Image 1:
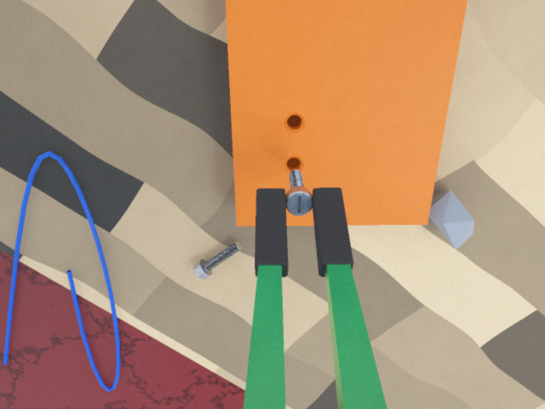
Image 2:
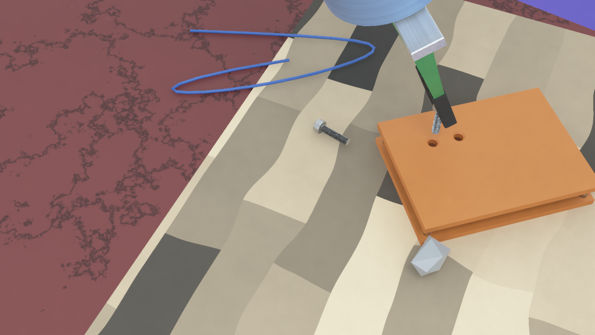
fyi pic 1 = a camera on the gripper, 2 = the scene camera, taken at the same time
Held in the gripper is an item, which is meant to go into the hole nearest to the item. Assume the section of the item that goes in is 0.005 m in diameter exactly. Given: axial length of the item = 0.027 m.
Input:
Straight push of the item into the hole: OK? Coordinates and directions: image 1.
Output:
Yes. It's lined up and straight, so slide it straight in.
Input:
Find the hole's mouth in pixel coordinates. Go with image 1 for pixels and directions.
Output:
(293, 165)
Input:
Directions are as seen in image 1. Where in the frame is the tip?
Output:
(295, 174)
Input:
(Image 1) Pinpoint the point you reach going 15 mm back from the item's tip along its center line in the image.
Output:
(297, 190)
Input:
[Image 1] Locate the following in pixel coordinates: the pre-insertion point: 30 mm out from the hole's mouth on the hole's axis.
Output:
(298, 195)
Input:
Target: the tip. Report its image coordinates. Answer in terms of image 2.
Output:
(435, 131)
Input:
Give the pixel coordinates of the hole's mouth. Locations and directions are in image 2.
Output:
(432, 142)
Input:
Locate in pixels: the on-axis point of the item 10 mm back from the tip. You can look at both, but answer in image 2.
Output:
(437, 121)
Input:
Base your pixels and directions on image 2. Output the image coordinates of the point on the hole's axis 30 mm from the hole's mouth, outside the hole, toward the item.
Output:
(439, 111)
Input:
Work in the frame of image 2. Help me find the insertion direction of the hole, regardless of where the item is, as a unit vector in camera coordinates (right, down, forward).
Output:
[0.01, 0.60, 0.80]
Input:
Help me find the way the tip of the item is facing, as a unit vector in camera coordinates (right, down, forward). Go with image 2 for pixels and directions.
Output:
[0.01, 0.60, 0.80]
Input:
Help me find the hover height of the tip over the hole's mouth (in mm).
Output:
10.8
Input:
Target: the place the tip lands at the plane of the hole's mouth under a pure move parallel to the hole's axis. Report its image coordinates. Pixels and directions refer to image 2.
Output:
(432, 142)
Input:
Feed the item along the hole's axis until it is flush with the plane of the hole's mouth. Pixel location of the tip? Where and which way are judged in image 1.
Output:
(293, 165)
